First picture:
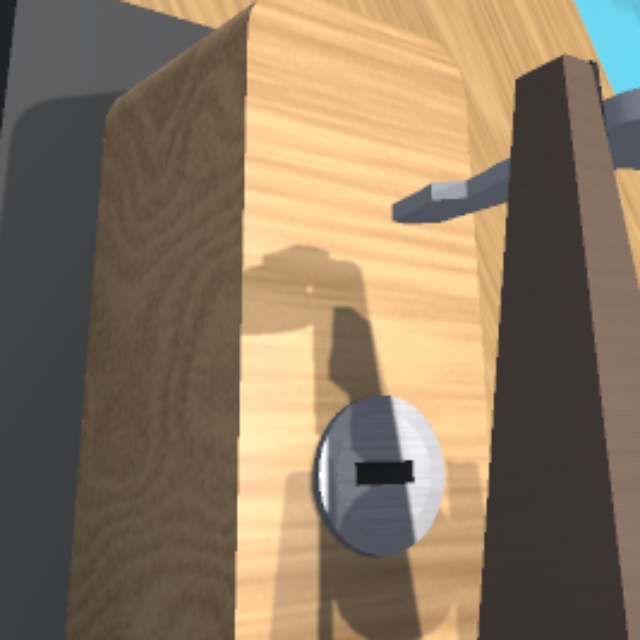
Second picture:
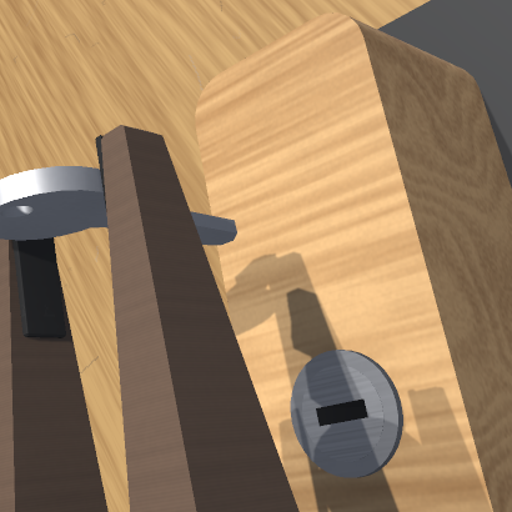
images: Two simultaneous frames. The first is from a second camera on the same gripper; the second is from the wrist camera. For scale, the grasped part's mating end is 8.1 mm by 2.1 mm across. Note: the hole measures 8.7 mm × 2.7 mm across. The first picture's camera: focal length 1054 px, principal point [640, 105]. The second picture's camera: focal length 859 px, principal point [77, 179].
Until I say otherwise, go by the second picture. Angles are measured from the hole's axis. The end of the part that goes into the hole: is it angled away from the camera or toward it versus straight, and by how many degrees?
Away from the camera, 7°

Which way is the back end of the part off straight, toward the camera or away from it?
Toward the camera, by 7°.

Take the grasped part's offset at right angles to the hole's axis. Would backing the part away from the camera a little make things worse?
Yes

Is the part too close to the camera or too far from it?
Too far

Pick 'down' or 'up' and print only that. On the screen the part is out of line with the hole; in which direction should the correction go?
down
